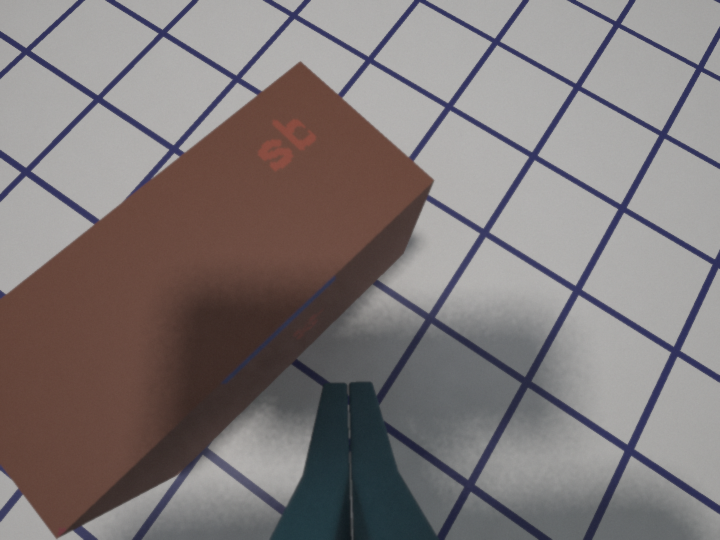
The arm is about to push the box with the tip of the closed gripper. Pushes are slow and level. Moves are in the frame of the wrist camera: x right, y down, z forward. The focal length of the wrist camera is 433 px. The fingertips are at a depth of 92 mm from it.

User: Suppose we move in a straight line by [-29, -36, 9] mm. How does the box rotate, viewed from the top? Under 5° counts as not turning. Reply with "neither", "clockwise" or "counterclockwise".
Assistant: counterclockwise
